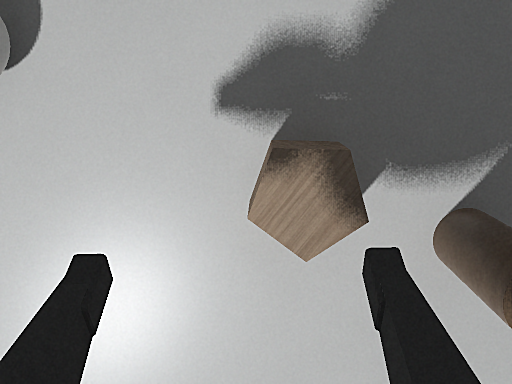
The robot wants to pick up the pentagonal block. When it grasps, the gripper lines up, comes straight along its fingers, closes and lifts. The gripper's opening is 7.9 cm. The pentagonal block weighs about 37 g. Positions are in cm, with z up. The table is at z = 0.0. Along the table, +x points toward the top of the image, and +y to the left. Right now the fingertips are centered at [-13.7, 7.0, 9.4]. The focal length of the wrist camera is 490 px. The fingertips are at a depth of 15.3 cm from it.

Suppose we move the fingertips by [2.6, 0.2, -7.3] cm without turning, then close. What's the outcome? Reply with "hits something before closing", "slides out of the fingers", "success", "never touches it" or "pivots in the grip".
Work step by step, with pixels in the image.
Open fingertips: [152, 154] and [328, 149]
Their height above the table: 2.1 cm
Way in: a finger hits the pentagonal block at [336, 181].
Answer: hits something before closing

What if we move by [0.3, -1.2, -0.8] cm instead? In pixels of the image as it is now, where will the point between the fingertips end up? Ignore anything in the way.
[273, 245]

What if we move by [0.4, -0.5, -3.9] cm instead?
[254, 218]

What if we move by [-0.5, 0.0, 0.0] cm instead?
[236, 280]

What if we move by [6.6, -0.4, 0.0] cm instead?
[247, 43]

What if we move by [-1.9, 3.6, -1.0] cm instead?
[132, 305]

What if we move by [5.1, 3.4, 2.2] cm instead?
[93, 98]

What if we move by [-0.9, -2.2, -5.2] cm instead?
[295, 241]

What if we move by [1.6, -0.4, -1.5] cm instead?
[250, 203]
